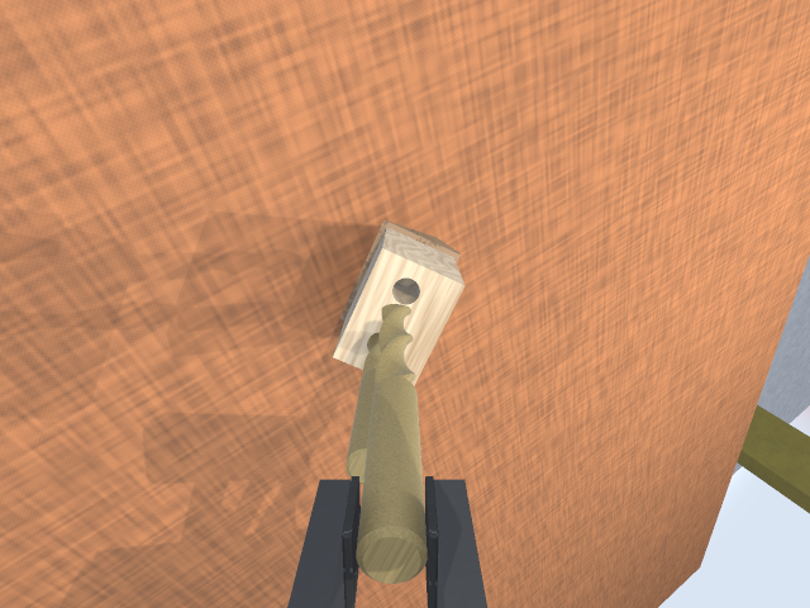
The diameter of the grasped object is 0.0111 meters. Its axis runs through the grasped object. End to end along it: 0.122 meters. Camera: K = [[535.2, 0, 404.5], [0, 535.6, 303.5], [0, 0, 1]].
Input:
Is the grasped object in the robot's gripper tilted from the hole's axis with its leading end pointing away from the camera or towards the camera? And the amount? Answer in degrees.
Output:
0.6° towards
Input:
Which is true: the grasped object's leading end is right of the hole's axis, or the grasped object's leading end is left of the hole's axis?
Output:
left
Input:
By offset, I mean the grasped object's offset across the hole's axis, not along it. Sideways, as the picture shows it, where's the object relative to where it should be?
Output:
Too far left
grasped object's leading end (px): (396, 310)
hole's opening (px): (406, 291)
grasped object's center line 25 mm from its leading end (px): (396, 334)
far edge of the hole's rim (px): (405, 304)
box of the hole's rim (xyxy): [392, 278, 419, 304]
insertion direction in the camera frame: [0.00, -0.29, 0.96]
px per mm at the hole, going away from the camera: 2.3
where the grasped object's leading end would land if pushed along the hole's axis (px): (397, 290)
